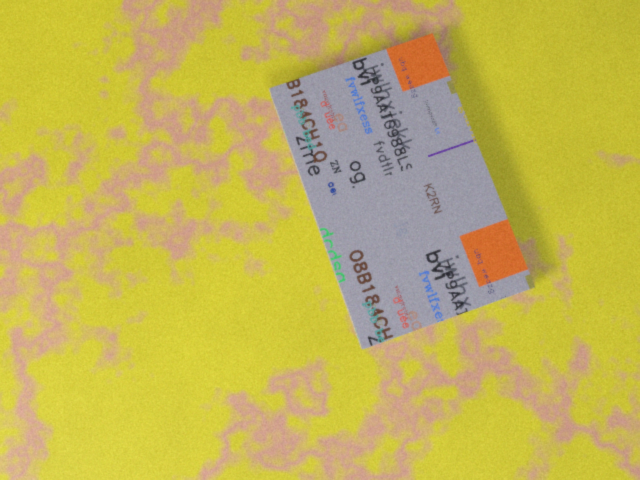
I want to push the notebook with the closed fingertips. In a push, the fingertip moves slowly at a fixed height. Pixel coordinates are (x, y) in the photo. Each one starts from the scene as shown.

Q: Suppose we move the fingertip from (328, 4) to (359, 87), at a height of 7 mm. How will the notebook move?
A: It slides along with almost no turn.

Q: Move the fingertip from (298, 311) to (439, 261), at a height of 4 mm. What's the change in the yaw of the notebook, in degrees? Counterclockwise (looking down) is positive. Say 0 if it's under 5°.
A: 29

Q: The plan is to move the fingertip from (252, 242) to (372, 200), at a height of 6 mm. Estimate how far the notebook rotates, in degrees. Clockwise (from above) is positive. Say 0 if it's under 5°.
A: 0
